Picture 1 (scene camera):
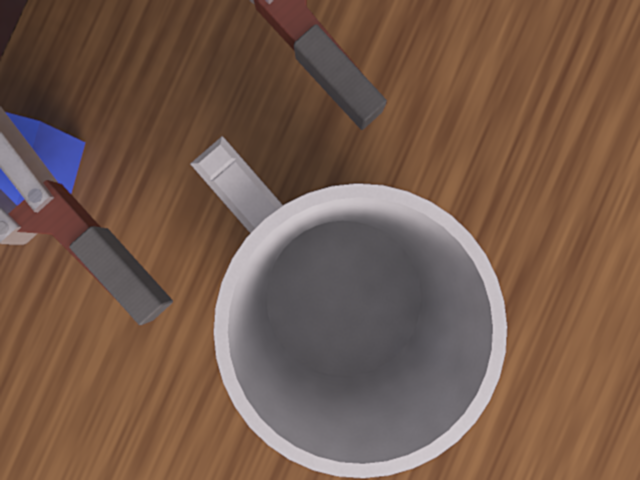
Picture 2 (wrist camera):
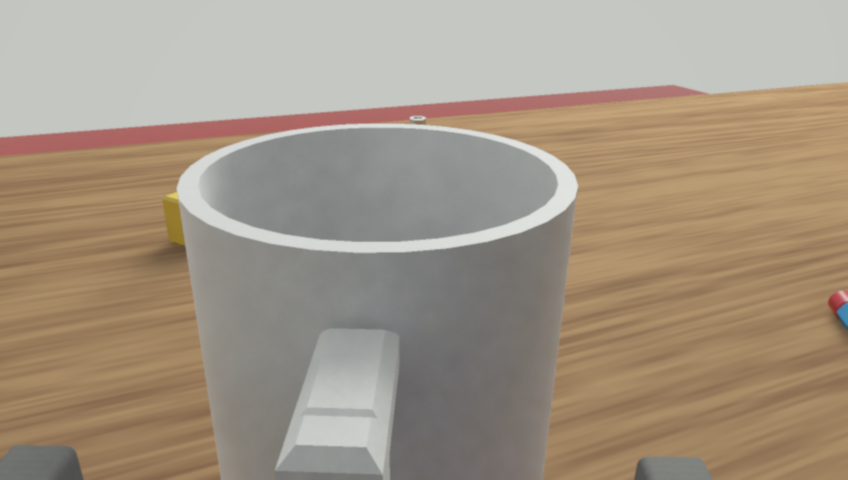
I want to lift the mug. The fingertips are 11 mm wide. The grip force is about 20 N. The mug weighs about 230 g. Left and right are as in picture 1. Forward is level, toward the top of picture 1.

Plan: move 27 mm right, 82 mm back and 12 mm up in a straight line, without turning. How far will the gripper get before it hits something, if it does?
About 30 mm
